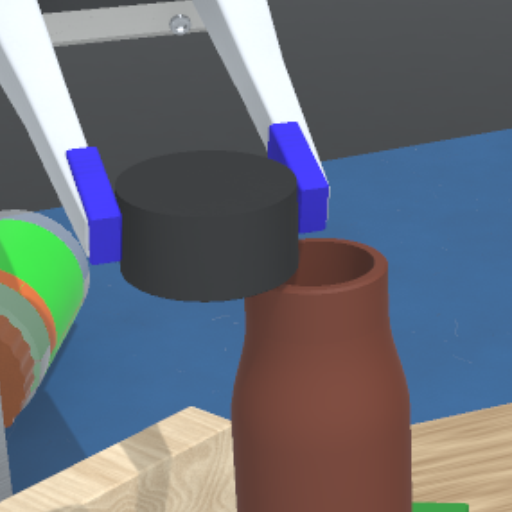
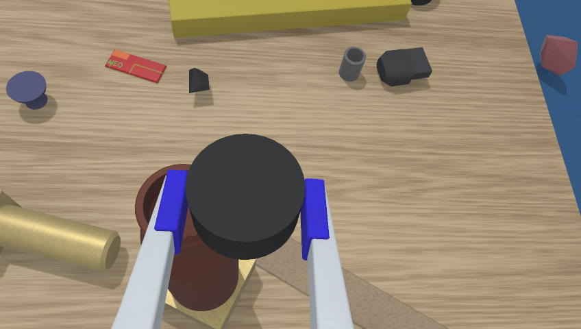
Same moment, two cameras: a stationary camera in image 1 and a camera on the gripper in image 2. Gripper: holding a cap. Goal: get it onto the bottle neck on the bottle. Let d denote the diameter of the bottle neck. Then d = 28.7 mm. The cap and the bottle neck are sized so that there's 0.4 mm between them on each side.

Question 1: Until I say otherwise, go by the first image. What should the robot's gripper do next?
Tilt the cap's tail end 2° away from the viewer, pivoting on its leading end. Shift the cap 20 mm to the right and 4 mm away from the viewer. Then push it straight on.
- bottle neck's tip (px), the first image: x=315, y=263
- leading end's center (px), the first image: x=210, y=264
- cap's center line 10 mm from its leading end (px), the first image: x=208, y=217
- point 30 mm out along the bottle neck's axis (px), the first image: x=309, y=119
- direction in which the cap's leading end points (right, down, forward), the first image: [-0.05, 0.90, 0.43]
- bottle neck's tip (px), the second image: x=180, y=203
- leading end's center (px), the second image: x=245, y=207
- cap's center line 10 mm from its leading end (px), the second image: x=245, y=195
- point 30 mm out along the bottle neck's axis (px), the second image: x=168, y=163
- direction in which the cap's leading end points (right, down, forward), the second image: [-0.09, 0.46, 0.88]
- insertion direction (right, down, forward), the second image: [-0.11, 0.42, 0.90]
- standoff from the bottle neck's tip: 2 mm
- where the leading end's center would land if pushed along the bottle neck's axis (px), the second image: x=245, y=210
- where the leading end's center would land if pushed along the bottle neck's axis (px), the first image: x=211, y=276

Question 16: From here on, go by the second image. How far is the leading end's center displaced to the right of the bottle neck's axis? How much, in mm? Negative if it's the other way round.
20

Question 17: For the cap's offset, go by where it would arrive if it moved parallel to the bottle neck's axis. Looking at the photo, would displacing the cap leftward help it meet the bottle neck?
Yes
